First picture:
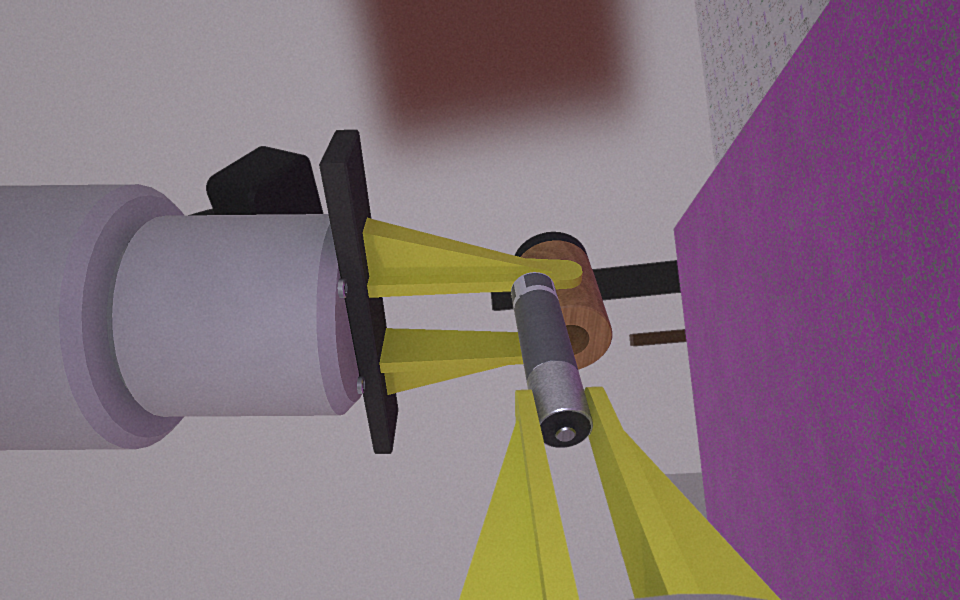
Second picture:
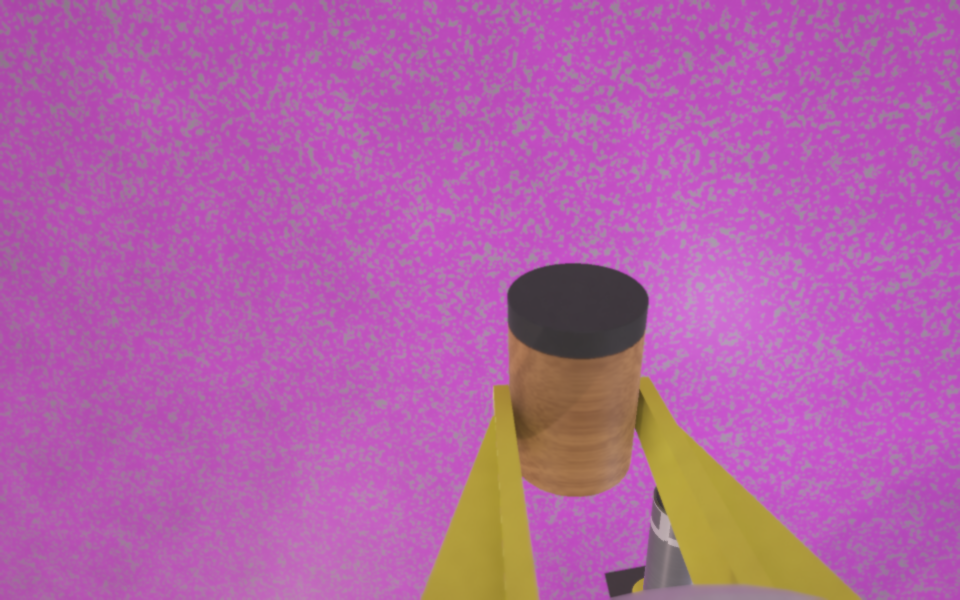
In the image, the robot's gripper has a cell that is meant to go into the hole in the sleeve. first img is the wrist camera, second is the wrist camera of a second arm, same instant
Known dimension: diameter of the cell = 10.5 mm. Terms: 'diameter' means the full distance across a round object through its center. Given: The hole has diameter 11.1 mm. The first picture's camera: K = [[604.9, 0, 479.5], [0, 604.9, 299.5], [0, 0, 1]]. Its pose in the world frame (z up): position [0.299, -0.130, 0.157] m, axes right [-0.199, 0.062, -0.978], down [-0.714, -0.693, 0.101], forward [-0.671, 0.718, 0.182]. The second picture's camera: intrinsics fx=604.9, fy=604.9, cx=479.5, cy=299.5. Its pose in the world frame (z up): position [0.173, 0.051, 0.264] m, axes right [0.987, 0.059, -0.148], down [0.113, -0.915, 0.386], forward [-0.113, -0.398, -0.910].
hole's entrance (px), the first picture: [568, 340]
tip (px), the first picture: [532, 289]
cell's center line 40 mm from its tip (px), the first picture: [561, 413]
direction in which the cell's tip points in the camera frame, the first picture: [-0.06, -0.59, 0.81]
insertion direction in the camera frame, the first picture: [-0.05, -0.61, 0.79]
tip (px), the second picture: [683, 497]
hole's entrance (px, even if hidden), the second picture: [569, 452]
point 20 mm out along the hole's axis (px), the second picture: [566, 521]
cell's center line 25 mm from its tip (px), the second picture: [670, 581]
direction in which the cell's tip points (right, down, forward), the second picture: [-0.07, -0.86, -0.51]
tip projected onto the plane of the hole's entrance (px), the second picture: [684, 487]
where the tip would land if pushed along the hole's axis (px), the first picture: [531, 283]
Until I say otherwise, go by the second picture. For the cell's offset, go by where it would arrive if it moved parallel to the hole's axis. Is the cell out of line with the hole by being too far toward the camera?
Yes
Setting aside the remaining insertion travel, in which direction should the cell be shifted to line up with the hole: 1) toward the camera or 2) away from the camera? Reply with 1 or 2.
2
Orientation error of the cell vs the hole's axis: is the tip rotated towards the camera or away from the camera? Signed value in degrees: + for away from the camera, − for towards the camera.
-1
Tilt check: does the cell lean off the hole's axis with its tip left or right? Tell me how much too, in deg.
left, 1 degree
